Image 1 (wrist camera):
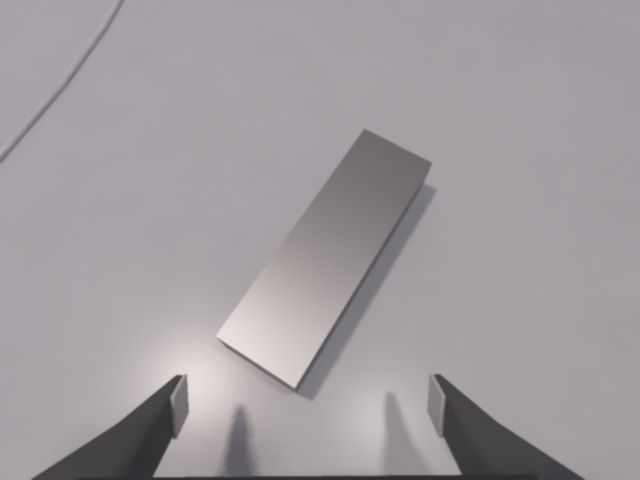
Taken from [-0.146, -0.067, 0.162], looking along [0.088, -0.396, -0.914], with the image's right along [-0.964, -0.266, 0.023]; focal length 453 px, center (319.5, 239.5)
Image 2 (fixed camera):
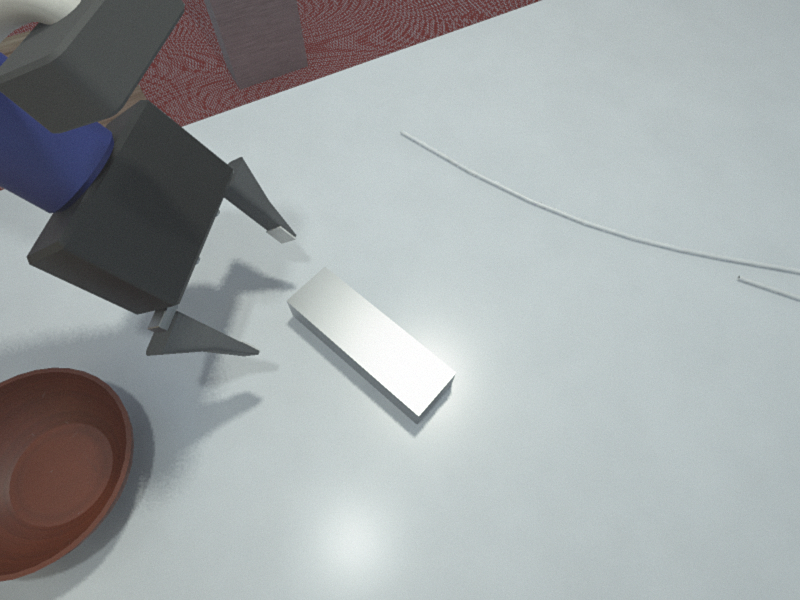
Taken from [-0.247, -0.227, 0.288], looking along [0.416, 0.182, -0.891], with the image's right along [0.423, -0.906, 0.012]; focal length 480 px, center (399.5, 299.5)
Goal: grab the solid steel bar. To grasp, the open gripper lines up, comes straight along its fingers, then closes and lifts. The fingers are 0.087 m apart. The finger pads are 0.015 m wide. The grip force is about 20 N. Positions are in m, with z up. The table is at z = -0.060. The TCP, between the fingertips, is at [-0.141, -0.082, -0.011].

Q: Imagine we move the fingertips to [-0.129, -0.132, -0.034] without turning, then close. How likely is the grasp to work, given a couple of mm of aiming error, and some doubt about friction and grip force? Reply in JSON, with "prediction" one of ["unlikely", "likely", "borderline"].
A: {"prediction": "unlikely"}
